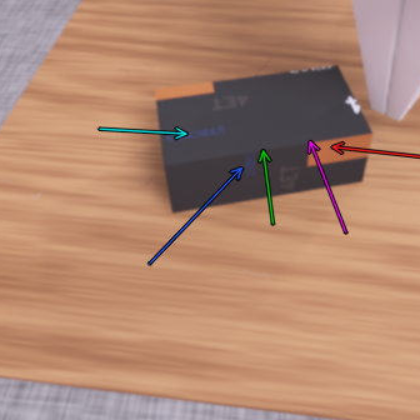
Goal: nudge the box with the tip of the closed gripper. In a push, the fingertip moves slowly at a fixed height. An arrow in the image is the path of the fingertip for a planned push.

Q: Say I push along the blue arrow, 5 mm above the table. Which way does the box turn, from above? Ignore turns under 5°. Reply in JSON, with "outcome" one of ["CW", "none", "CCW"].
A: {"outcome": "CW"}
